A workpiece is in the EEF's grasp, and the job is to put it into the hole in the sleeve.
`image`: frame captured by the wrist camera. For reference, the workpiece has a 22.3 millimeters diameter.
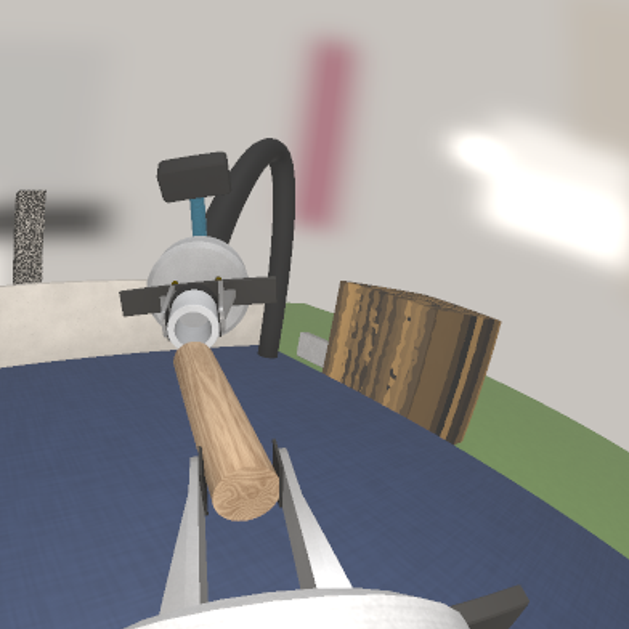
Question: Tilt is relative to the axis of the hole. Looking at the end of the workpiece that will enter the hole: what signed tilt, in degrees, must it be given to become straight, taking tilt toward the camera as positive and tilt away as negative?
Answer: 2°
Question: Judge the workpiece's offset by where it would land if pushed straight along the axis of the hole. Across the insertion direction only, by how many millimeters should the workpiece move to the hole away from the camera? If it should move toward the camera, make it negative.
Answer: -7.9 mm
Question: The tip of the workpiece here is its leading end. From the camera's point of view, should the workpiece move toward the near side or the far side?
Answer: Toward the near side.
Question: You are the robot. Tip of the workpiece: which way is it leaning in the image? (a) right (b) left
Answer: b
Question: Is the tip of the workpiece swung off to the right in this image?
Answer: No.
